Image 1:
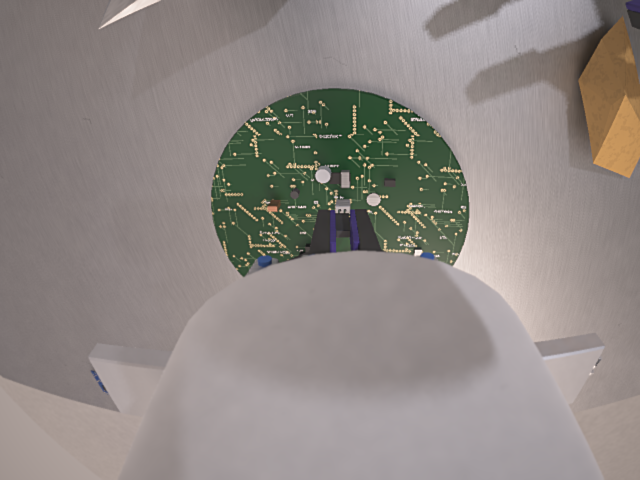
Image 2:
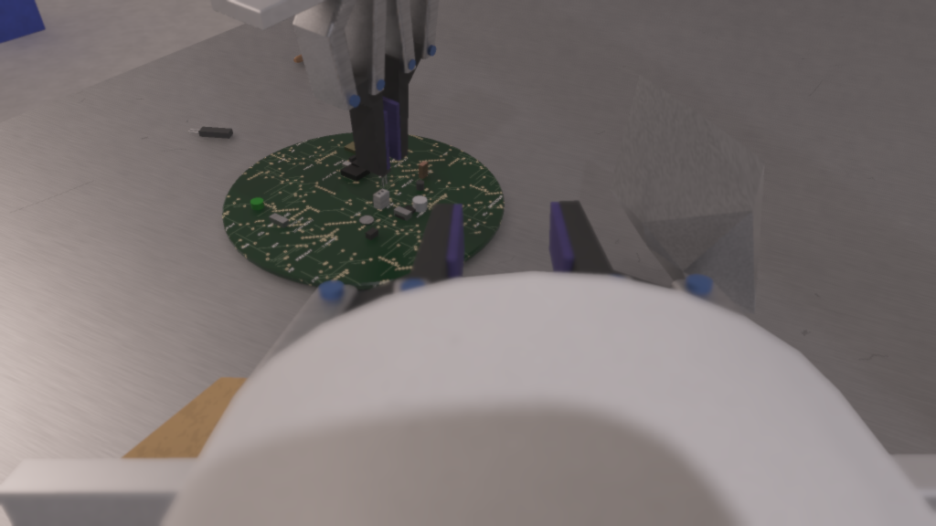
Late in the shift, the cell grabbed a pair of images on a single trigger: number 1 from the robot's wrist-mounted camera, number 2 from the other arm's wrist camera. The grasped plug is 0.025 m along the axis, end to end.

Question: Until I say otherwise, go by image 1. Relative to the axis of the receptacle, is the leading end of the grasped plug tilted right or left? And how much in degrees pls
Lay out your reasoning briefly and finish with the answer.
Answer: Leading end at (341, 210)
20 mm back along its center line: (342, 228)
If it were straight, that would be at (337, 232)
The difference has a component of 4.5 px right
At about 2.37 px/mm, that's 4.5 / 2.37 = 1.9 mm
Its back end leans asin(1.9 / 20) = 5° that way, so its leading end points left
Answer: 5° left
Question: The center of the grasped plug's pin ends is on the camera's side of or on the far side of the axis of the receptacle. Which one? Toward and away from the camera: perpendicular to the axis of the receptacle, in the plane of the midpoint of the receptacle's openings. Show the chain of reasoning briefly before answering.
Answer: Image 1: leading end at (341, 210), receptacle at (342, 210)
Image 2: leading end at (384, 184), receptacle at (381, 192)
Let g be the gap along the axis, d the offset away from image 1's camera, and s the offset to the right in image 1
s ≈ -0.3 mm
In image 1 it looks 0.2 mm out along the axis: 0.46 g + 0.89 d = 0.2
In image 2 it looks 3.6 mm out along the axis: 0.85 g + 0.41 d - 0.34 s = 3.6
Solving: g = 5.3 mm, d = -2.5 mm
Answer: Camera's side
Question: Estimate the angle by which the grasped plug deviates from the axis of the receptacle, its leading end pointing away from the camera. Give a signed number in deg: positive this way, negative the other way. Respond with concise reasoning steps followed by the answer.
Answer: Leading end at (341, 210)
20 mm back along its center line: (342, 228)
If it were straight, that would be at (337, 232)
The difference has a component of 3.8 px towards the camera
At about 2.04 px/mm, that's 3.8 / 2.04 = 1.9 mm
Its back end leans asin(1.9 / 20) = 5° that way, so its leading end points away from the camera
Answer: 5
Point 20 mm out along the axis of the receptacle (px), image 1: (338, 230)
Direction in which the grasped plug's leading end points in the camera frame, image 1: [0.03, -0.46, 0.89]
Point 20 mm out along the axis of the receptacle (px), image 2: (379, 156)
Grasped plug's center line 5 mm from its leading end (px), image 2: (384, 176)
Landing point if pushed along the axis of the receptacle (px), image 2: (385, 194)
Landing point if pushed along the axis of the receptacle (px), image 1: (342, 205)
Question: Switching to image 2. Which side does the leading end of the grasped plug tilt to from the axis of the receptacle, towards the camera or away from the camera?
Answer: Away
